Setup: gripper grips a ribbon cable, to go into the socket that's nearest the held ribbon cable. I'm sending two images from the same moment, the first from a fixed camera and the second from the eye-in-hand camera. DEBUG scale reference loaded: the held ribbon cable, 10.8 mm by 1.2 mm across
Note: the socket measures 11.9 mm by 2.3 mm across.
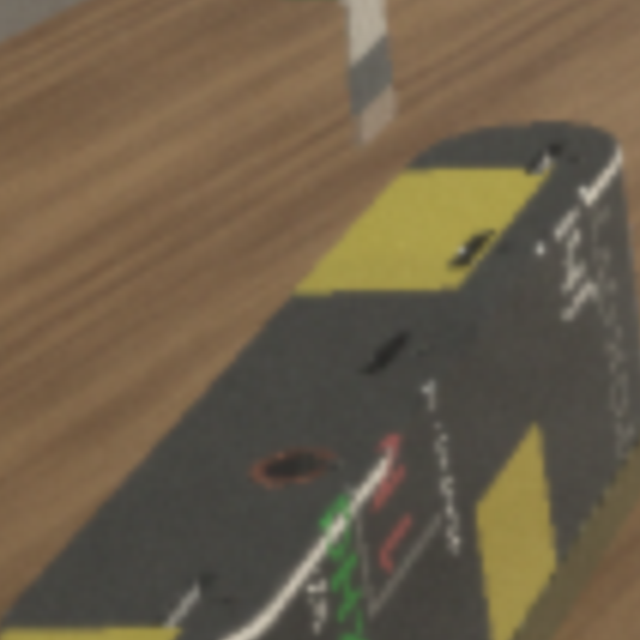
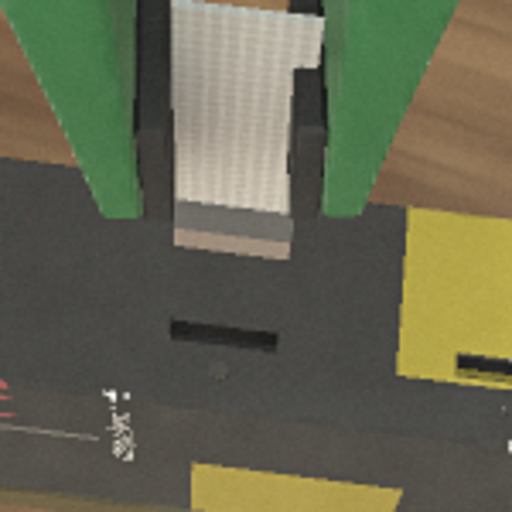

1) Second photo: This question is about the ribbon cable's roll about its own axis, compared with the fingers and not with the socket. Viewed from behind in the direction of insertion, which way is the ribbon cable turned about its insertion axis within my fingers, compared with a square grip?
Clockwise
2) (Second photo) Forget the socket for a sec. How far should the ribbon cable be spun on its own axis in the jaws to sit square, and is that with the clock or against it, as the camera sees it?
8 degrees against the clock
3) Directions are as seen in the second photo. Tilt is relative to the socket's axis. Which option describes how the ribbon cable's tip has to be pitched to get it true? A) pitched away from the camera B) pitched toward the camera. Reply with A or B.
B
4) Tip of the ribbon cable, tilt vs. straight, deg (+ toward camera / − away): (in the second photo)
-2°
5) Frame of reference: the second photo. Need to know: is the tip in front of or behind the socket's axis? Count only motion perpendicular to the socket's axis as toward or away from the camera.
in front
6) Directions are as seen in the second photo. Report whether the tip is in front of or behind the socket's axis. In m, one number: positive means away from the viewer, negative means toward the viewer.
-0.0021
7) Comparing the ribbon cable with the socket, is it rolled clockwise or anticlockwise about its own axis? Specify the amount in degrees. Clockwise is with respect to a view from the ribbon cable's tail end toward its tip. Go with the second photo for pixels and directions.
clockwise, 1°
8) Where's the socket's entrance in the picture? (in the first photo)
[387, 351]
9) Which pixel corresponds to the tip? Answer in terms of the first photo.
[375, 130]
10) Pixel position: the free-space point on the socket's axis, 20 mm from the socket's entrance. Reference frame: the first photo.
[365, 189]
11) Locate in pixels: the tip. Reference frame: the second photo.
[231, 246]
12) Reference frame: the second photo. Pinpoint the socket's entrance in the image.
[224, 334]
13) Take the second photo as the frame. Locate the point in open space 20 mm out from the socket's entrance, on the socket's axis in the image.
[230, 258]
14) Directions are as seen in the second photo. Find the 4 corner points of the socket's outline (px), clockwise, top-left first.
[172, 318], [278, 332], [276, 351], [169, 337]
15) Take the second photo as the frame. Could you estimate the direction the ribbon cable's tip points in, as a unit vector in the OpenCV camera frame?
[-0.01, 0.45, 0.89]
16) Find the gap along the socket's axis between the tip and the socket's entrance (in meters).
0.0271 m
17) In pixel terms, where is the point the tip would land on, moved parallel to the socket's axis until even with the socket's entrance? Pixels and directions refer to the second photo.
[223, 352]
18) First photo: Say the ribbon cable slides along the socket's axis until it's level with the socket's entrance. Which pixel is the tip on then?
[405, 350]
